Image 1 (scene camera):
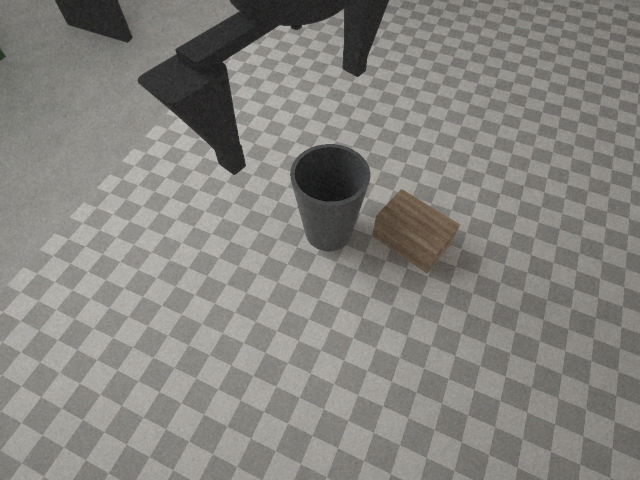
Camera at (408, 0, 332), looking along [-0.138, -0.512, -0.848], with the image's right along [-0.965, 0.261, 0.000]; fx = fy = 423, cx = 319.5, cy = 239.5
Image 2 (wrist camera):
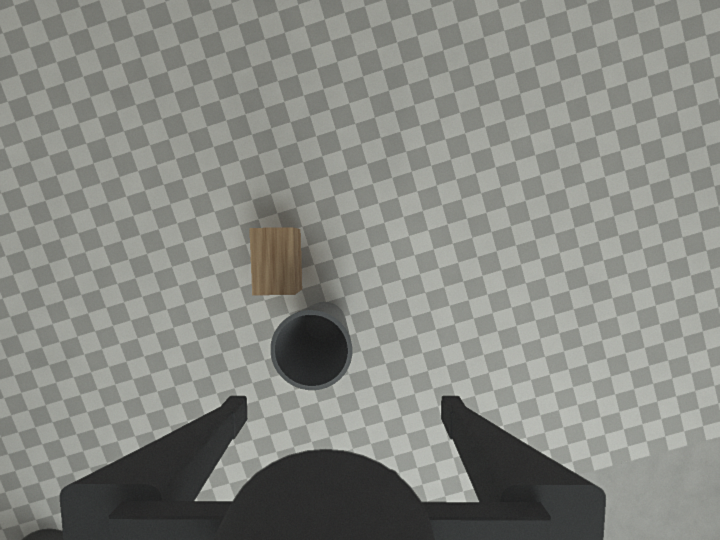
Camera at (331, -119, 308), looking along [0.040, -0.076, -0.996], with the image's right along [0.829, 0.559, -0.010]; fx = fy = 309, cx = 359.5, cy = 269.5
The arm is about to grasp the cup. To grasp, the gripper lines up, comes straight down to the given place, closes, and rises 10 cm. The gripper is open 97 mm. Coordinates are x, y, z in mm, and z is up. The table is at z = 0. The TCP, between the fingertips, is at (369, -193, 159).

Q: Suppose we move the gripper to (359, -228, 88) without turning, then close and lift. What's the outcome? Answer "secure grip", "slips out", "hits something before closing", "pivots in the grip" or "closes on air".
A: closes on air

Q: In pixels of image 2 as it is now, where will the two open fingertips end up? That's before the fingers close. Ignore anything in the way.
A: (246, 386) and (378, 386)

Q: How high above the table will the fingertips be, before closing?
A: 88 mm
